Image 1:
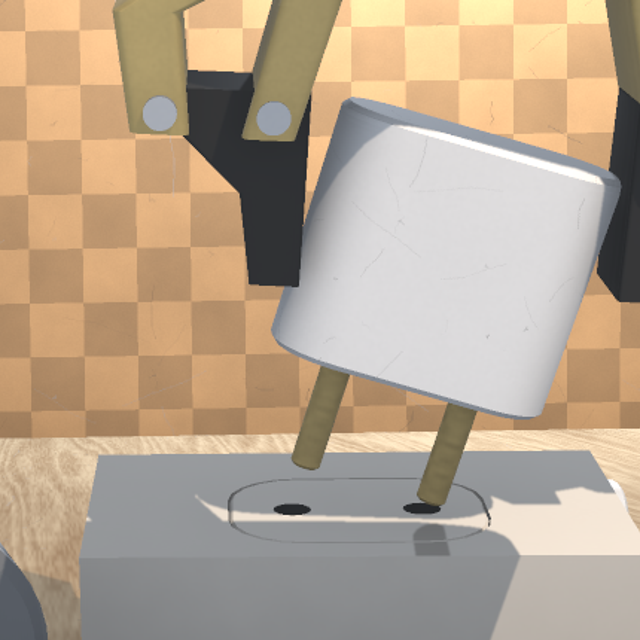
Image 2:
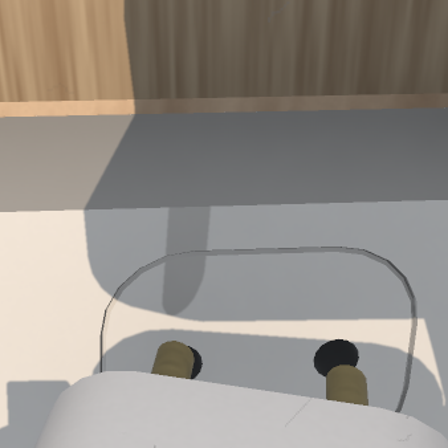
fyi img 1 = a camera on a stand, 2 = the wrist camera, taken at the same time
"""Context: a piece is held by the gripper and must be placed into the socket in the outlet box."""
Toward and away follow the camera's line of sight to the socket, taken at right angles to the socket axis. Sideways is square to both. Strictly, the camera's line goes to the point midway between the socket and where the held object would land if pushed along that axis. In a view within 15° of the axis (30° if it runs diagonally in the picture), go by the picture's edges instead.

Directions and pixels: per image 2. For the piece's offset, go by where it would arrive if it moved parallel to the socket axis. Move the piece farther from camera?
Yes
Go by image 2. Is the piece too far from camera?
No
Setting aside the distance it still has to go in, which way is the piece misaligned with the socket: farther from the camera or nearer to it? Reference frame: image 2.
Nearer
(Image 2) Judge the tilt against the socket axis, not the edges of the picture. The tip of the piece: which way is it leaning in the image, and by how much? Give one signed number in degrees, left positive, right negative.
-16.1°
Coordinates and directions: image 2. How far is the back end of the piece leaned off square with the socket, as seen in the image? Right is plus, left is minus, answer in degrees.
-16.1°
